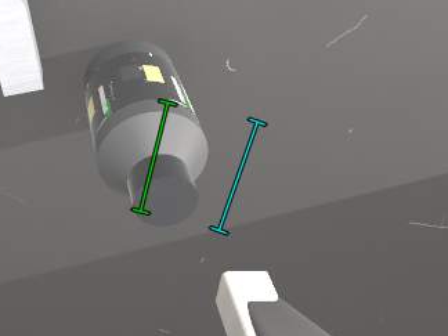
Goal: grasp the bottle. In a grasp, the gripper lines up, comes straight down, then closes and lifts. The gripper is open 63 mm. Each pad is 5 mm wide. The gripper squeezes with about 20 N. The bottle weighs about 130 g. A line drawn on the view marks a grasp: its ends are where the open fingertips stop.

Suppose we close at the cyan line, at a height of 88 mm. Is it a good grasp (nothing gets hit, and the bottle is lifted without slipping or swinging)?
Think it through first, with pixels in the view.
Open fingertips: (219, 230) and (257, 122)
Way in: clear.
Between the pads: nothing. They close 19 mm to the side of it.
Answer: No.
